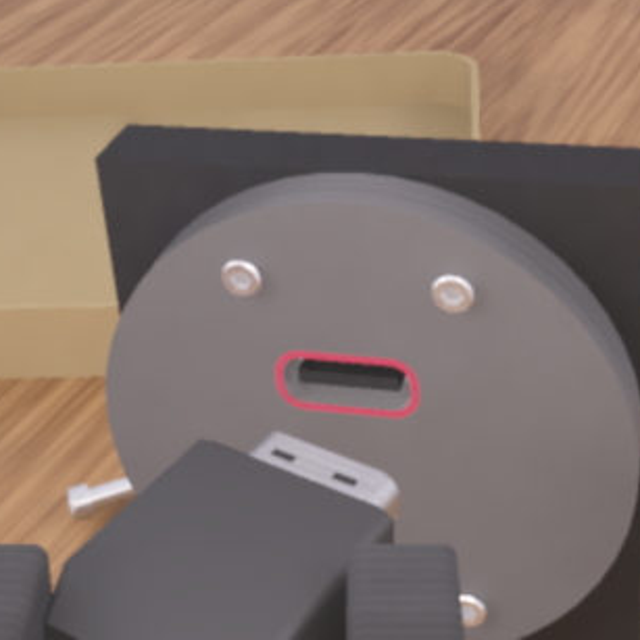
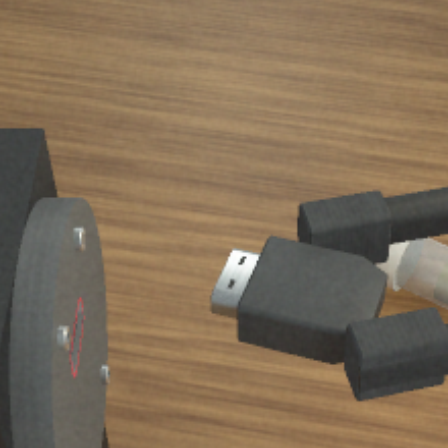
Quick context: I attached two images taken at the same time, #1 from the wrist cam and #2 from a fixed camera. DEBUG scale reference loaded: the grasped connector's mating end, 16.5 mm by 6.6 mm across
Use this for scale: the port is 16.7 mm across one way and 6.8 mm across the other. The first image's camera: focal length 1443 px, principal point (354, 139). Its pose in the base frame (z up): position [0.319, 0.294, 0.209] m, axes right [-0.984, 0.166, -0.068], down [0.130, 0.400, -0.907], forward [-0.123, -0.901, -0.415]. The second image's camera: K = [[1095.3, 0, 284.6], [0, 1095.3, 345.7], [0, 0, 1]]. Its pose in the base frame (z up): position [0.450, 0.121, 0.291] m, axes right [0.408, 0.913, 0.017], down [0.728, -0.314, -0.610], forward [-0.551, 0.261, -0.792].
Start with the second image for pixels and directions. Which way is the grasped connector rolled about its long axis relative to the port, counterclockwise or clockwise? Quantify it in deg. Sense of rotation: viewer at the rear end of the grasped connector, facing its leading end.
Clockwise, 4°
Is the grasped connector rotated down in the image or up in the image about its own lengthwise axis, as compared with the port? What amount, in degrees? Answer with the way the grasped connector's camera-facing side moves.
Up, 4°
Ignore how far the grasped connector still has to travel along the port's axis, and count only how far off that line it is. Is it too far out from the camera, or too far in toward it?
Too far in toward the camera, 3 mm.
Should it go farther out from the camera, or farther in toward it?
Farther out from the camera, 3 mm.
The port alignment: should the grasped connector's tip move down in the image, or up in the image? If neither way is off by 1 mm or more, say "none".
Down
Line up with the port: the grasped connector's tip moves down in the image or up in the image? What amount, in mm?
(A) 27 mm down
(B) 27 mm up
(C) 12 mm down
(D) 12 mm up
C
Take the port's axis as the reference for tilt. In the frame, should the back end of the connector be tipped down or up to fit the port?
up
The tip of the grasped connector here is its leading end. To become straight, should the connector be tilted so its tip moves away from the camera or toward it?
It should be tilted so its tip moves toward the camera.
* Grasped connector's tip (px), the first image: (331, 475)
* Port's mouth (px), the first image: (346, 384)
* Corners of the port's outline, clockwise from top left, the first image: (281, 355), (409, 367), (412, 412), (285, 400)
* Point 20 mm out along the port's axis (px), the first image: (301, 483)
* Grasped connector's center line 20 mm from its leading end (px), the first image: (216, 597)
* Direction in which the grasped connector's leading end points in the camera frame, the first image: [0.52, -0.39, 0.76]
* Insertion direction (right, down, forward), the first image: [0.25, -0.42, 0.87]
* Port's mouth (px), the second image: (77, 336)
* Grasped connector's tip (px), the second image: (222, 279)
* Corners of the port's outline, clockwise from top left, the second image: (79, 296), (83, 316), (74, 377), (70, 358)
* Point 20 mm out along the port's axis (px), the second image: (170, 337)
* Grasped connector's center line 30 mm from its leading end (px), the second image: (360, 312)
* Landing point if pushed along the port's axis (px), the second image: (74, 278)
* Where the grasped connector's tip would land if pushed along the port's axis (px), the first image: (399, 316)
